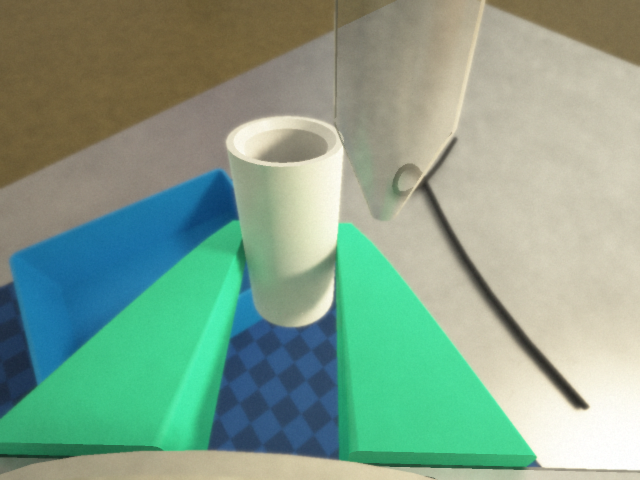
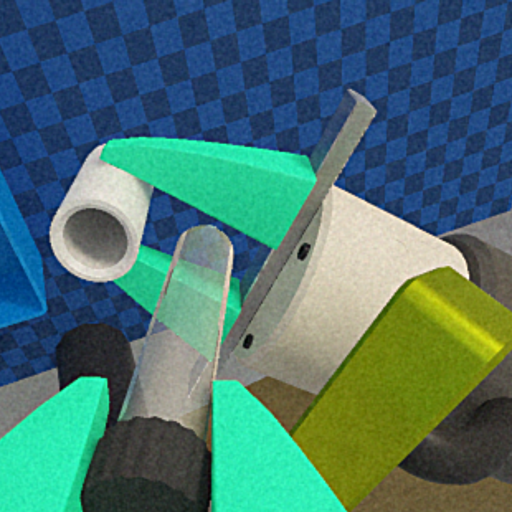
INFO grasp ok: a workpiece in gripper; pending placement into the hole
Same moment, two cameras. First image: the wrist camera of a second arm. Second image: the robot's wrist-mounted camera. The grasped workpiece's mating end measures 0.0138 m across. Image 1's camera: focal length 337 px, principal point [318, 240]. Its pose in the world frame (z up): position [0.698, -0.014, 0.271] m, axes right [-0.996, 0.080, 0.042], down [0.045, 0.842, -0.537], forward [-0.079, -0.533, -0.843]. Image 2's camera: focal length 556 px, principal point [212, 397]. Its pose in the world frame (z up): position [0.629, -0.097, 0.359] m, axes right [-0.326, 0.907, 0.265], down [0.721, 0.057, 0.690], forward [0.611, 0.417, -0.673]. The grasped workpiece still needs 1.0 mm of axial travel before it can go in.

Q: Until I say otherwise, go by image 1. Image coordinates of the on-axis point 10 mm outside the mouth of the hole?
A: [282, 84]

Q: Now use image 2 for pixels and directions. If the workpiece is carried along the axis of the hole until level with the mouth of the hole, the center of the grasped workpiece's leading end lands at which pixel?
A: [209, 230]

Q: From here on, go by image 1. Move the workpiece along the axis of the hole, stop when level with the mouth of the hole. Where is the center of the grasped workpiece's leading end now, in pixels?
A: [382, 220]

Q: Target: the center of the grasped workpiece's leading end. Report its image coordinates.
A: [383, 214]

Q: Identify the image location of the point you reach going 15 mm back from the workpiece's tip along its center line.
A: [396, 98]

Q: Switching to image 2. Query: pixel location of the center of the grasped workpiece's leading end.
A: [209, 231]

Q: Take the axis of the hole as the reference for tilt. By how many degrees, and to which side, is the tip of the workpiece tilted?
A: 5° to the right

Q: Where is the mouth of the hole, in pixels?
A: [94, 242]

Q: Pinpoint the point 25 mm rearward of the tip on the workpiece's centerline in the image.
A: [198, 278]

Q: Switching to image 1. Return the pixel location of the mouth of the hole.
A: [285, 138]

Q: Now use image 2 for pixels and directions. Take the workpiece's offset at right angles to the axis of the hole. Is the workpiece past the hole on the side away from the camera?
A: No

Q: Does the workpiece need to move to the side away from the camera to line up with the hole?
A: Yes

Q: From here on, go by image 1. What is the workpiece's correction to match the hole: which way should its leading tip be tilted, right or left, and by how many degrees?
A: Left, 2 degrees
